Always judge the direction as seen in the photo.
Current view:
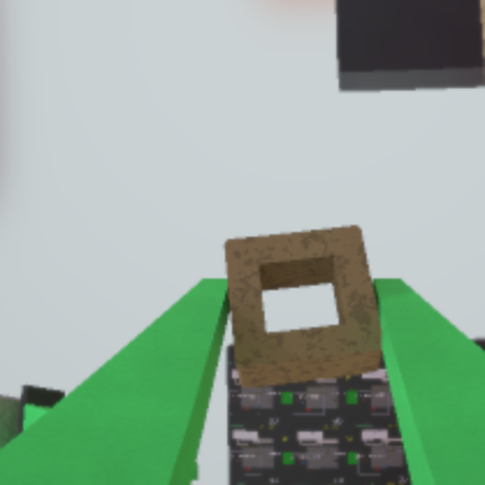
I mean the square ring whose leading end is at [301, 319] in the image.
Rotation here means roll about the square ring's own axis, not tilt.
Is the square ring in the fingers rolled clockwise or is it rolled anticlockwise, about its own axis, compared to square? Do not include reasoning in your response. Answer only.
anticlockwise
